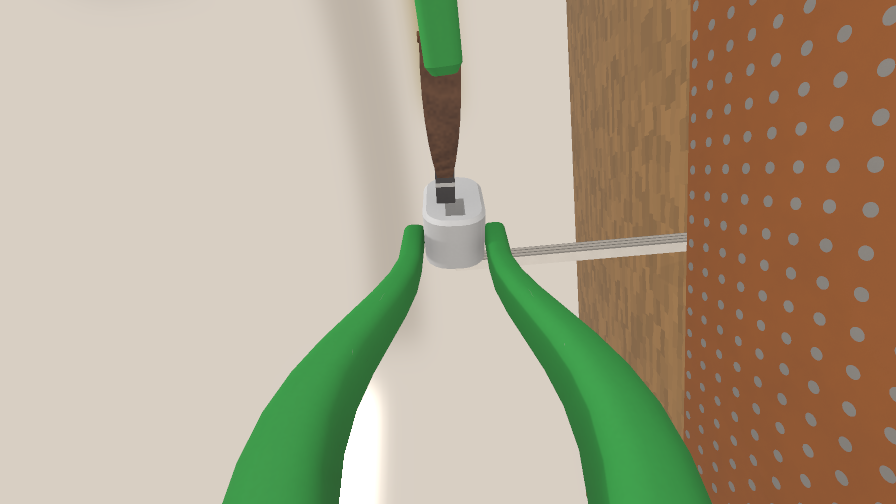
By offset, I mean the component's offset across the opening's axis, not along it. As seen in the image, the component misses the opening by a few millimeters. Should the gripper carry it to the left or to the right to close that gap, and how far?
To the right, 2.5 mm

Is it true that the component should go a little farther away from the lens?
No

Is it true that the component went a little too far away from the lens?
Yes
